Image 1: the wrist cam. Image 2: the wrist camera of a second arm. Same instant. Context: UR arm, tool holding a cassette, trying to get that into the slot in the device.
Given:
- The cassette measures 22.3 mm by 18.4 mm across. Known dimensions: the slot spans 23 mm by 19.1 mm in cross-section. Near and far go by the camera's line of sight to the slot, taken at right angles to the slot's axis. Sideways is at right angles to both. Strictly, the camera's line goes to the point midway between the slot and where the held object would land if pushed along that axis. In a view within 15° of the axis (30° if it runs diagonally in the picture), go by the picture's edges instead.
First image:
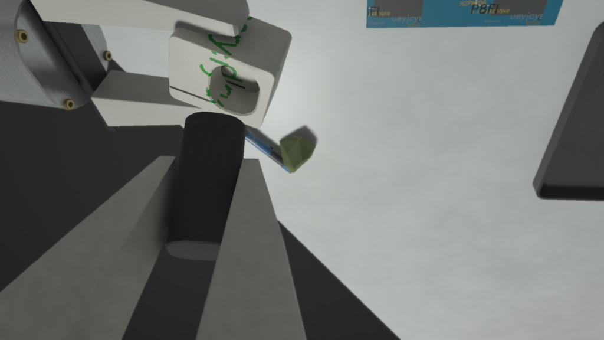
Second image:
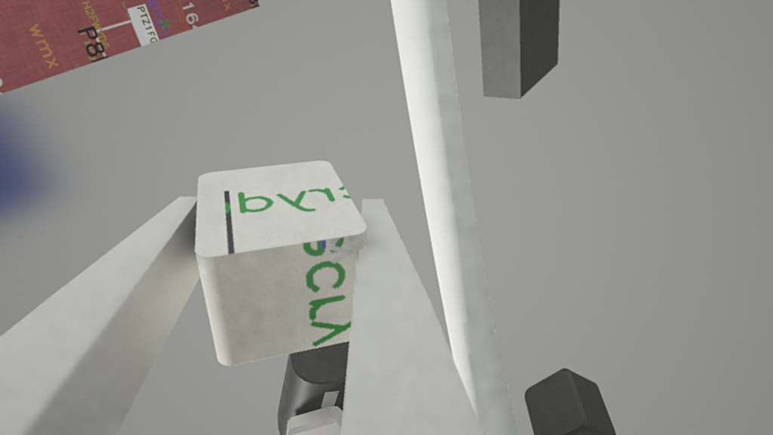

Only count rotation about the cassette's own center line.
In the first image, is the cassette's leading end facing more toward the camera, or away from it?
away

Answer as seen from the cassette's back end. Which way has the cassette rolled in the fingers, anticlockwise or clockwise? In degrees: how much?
clockwise, 10°

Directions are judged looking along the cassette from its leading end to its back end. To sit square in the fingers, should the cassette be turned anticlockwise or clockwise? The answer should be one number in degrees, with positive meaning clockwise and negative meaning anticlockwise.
10
